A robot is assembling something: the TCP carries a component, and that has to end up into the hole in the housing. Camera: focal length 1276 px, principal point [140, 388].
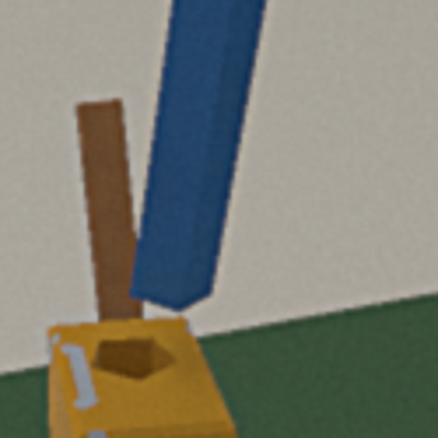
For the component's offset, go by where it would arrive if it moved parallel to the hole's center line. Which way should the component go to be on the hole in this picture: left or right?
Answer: left

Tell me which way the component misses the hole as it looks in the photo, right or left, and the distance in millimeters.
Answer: Right, 4.1 millimeters

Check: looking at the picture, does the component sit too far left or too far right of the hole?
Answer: Too far right

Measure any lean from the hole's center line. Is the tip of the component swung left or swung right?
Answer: It's swung left.

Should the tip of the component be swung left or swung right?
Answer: It should be swung right.

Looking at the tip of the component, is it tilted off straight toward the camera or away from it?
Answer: Away

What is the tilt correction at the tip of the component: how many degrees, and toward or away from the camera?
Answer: 3° toward the camera

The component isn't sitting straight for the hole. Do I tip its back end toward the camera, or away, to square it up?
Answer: Away

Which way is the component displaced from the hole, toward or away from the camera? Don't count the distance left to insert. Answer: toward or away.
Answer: away
